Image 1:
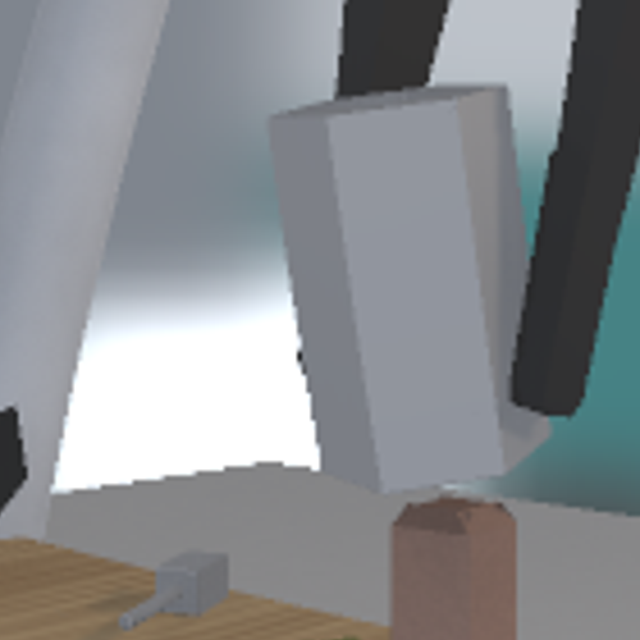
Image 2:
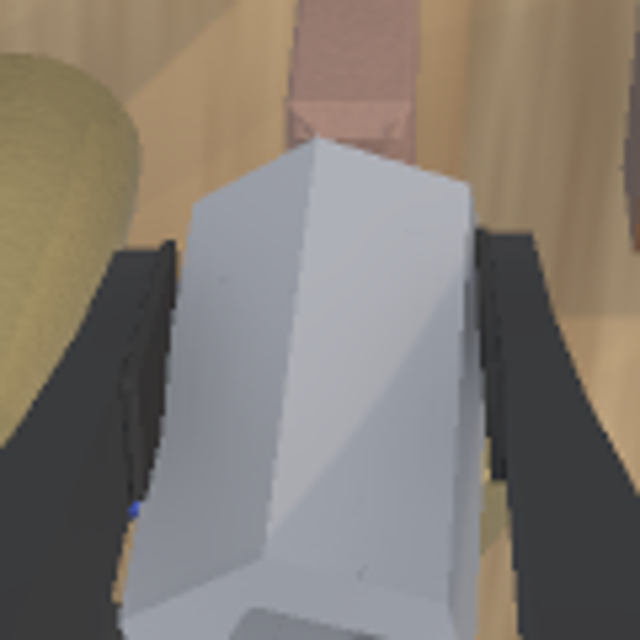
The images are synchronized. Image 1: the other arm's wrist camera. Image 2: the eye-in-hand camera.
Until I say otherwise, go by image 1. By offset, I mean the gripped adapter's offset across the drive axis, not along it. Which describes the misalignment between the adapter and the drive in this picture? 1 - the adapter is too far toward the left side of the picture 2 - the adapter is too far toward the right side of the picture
1
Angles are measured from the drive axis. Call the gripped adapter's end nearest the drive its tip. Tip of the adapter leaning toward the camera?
No
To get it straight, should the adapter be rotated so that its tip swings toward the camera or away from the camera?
Toward the camera
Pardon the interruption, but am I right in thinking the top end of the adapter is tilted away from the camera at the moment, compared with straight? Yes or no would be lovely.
No
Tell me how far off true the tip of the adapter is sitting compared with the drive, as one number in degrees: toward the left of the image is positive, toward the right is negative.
-9°
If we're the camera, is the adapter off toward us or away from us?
toward us
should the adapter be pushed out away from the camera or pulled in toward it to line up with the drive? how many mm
pushed out away from the camera, 2 mm
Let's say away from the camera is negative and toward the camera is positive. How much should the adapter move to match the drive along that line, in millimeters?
-2 mm
